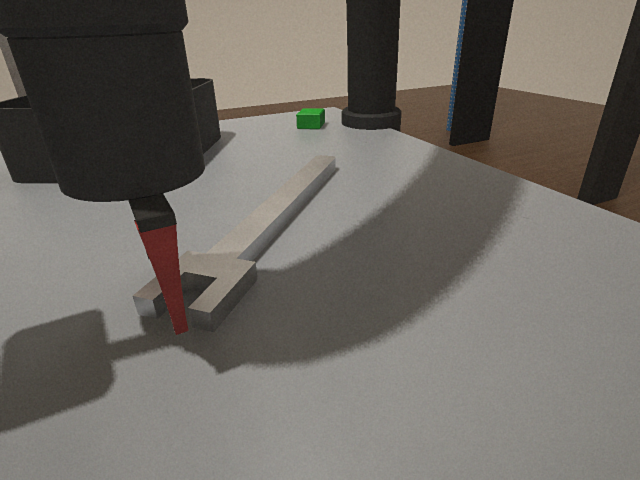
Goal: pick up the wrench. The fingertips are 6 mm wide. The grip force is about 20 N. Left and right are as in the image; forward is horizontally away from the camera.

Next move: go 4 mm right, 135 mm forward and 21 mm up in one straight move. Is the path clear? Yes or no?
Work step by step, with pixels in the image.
Path of the gripper's tip: (165, 288) to (217, 174)
Height above the table: 9 mm to 29 mm
After 9 mm, a finger hits the wrench at (190, 308).
Answer: No
